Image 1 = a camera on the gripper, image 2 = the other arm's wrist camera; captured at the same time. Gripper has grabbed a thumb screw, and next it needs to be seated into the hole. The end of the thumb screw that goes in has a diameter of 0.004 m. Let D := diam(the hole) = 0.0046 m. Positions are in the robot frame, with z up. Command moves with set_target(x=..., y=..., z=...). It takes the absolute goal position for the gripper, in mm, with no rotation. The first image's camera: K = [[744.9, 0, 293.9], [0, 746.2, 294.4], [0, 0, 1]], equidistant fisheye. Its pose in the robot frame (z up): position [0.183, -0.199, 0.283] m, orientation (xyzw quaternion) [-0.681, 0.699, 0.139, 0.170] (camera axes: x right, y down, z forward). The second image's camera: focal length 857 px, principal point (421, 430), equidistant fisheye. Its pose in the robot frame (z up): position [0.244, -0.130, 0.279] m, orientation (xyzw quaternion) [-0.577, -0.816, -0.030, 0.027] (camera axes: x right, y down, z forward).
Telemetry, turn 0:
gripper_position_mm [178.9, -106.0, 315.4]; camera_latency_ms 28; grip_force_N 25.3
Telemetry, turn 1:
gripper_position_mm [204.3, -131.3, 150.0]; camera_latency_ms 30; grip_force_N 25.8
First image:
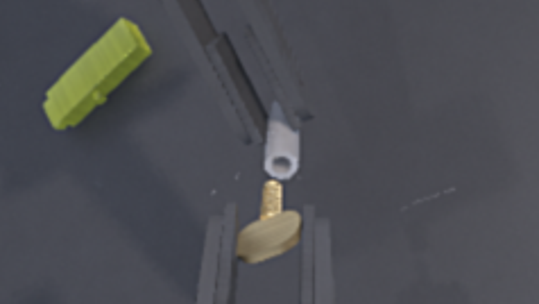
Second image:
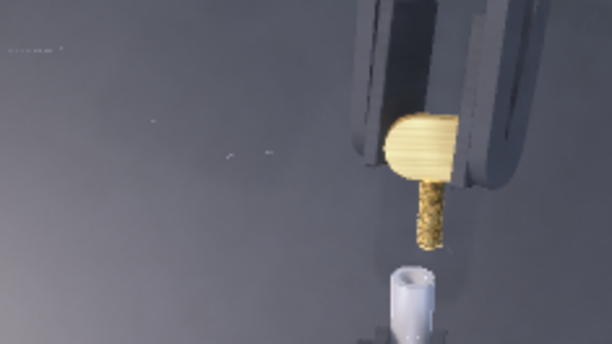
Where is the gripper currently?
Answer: [204.3, -131.3, 150.0]
